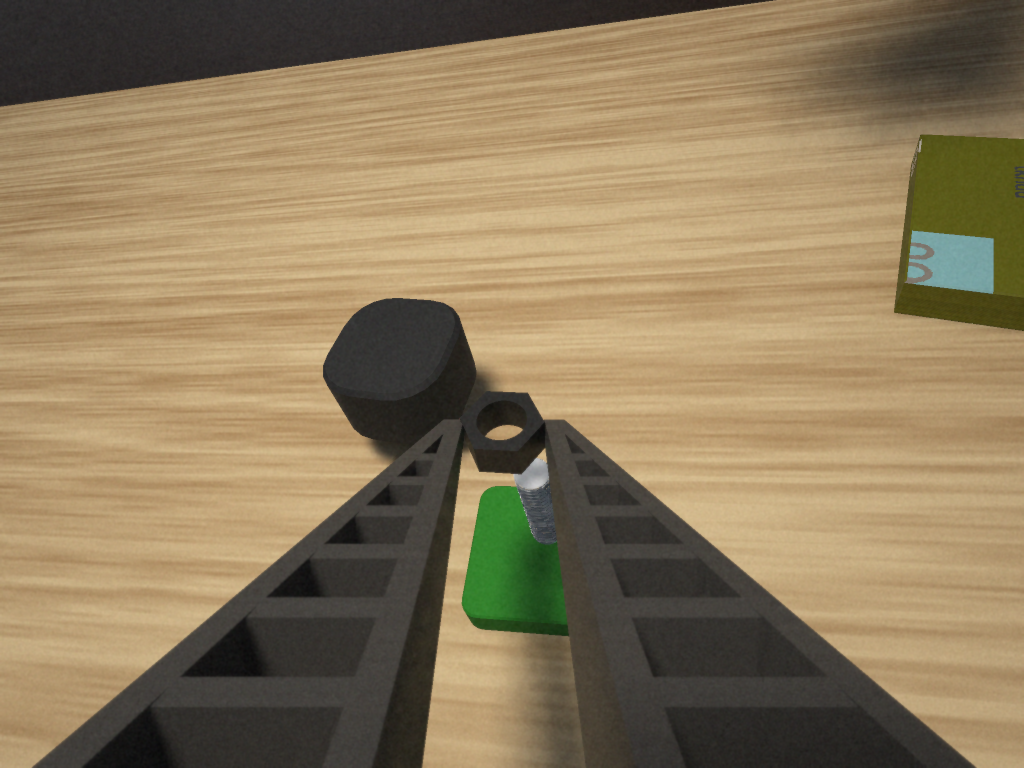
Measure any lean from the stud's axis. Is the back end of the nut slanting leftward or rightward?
It slants rightward.
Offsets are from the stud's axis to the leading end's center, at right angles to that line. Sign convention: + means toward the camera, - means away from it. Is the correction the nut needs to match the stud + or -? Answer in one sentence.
The correction is -.
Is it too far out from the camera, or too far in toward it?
Too far in toward the camera, 8 mm.
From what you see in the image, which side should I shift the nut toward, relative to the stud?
The right
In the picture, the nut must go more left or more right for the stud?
More right
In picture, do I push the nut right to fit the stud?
Yes
